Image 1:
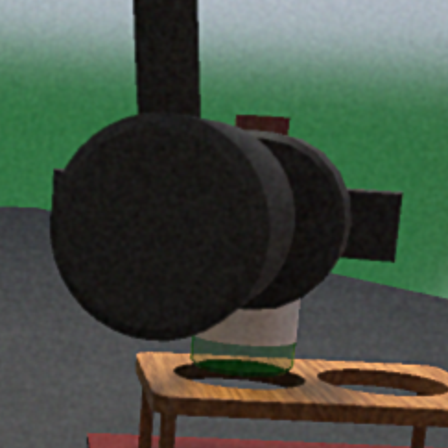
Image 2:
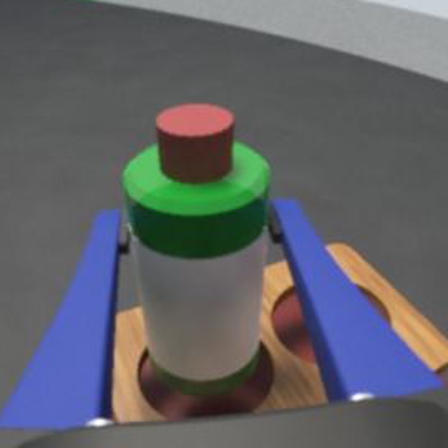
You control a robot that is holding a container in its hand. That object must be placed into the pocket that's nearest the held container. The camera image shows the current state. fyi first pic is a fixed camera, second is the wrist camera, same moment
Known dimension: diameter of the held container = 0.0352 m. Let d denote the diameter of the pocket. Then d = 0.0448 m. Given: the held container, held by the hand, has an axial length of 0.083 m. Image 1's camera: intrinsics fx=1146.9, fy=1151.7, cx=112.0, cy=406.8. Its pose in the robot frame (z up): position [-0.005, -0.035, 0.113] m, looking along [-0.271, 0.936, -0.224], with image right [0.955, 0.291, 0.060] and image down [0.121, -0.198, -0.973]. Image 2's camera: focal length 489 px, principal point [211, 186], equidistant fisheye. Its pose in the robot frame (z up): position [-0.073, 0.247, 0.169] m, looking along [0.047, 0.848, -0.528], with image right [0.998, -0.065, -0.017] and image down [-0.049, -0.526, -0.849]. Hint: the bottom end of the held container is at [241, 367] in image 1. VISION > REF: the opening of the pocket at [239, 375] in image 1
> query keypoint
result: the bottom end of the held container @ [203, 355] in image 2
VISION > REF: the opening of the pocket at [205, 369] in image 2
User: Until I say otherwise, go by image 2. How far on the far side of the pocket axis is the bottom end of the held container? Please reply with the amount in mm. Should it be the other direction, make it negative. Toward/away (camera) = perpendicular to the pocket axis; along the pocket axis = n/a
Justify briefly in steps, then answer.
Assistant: Image 2: lower end at [203, 355], pocket at [205, 369]
Image 1: lower end at [241, 367], pocket at [239, 375]
Let g be the gap along the axis, d the offset away from image 2's camera, and s the offset to the right in image 2
s ≈ -0.3 mm
In image 2 it looks 4.4 mm out along the axis: 0.6 g + 0.8 d = 4.4
In image 1 it looks 2.6 mm out along the axis: 0.98 g + 0.19 d - 0.04 s = 2.6
Solving: g = 1.8 mm, d = 4.1 mm
So: +4.1

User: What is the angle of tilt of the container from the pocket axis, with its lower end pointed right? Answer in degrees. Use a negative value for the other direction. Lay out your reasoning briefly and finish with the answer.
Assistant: Lower end at [203, 355]
50 mm back along its center line: [198, 236]
If it were straight, that would be at [198, 236]
The difference has a component of 0.0 px right
At about 3.84 px/mm, that's 0.0 / 3.84 = 0.0 mm
Its top leans asin(0.0 / 50) = 0° that way
So: 0
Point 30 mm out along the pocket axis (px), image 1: [246, 286]
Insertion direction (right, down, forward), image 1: [-0.06, 0.97, 0.22]
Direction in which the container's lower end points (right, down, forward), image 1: [-0.06, 0.97, 0.22]
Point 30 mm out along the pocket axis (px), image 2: [202, 305]
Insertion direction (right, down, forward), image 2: [0.02, 0.85, 0.53]
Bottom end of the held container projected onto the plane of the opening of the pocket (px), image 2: [204, 359]
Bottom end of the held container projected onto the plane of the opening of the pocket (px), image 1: [240, 372]
